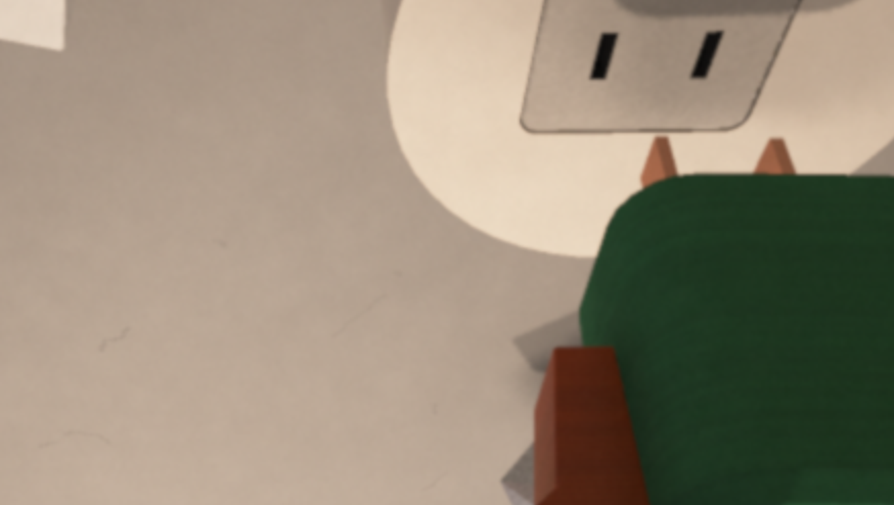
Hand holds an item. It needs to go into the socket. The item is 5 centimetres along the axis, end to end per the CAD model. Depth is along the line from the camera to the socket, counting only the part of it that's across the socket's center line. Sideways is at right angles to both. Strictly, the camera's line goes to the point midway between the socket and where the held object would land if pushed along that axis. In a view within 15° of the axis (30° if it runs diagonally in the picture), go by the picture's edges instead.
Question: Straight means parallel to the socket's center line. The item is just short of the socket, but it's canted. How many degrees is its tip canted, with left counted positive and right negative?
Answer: -2°

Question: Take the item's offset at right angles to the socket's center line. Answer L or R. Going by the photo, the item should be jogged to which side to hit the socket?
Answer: L

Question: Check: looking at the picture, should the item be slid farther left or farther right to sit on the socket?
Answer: Farther left

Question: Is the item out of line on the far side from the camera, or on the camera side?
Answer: On the far side from the camera, 2.5 mm.

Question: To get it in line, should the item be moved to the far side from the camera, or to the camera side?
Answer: To the camera side, 2.5 mm.

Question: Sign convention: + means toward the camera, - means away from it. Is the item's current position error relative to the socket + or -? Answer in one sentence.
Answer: The error is -.
